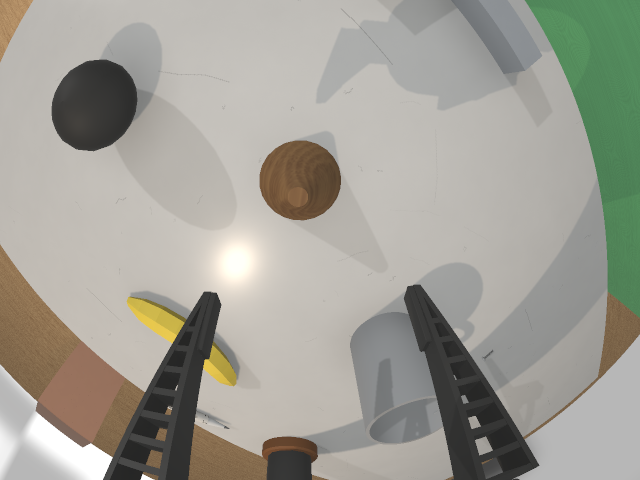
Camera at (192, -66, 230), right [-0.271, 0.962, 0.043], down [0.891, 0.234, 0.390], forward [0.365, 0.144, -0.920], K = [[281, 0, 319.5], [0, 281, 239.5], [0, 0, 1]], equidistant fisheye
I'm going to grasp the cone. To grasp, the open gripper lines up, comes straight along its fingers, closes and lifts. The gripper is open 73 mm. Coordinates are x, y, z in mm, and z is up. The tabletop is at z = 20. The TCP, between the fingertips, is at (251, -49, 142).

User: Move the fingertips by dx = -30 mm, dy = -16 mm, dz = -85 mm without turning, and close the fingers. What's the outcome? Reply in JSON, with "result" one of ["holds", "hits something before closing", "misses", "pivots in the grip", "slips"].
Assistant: {"result": "slips"}

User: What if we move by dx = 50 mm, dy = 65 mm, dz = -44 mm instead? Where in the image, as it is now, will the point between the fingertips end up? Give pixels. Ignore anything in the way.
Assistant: (387, 338)

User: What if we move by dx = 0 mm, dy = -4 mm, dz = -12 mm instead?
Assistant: (302, 278)
